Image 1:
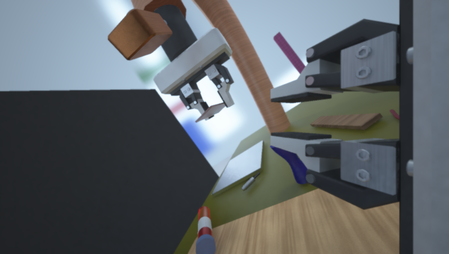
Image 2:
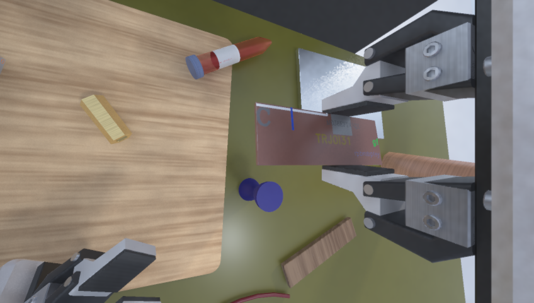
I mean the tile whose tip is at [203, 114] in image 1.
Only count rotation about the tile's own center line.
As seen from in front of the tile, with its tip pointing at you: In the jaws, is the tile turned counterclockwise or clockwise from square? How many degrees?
Counterclockwise, 11°
